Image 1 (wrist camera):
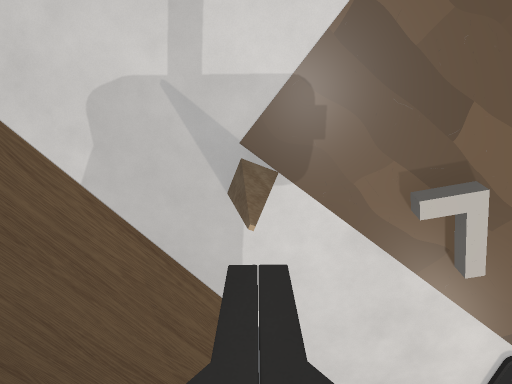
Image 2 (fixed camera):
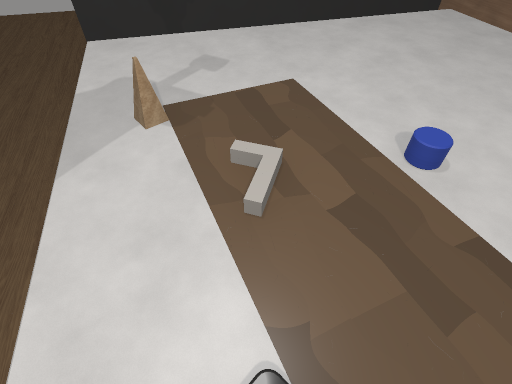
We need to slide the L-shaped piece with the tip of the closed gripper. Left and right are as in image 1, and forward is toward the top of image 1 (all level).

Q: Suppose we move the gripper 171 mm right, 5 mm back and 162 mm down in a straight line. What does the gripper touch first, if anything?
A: Nothing
